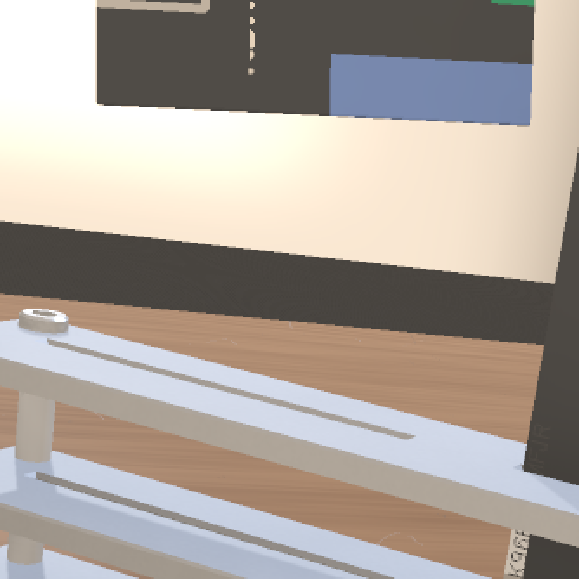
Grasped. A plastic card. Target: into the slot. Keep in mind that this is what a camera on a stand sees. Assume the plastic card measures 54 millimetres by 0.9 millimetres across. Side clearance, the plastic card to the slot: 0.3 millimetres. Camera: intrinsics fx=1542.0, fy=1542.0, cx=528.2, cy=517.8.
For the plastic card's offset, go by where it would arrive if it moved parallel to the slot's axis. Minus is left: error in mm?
8.2 mm

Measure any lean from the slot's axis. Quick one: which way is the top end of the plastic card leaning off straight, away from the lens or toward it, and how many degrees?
Away from the lens, 11°

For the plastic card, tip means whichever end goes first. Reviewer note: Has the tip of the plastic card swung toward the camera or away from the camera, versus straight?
The tip has swung 11° toward the camera.

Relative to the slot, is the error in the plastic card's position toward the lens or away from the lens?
Away from the lens

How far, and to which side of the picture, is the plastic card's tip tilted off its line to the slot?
6° to the right
